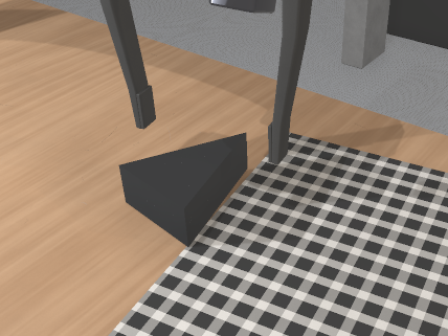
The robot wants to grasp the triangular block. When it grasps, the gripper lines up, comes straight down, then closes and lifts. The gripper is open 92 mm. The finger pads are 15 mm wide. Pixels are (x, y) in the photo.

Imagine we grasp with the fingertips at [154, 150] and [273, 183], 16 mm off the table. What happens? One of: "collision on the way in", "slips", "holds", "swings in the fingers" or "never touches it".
holds
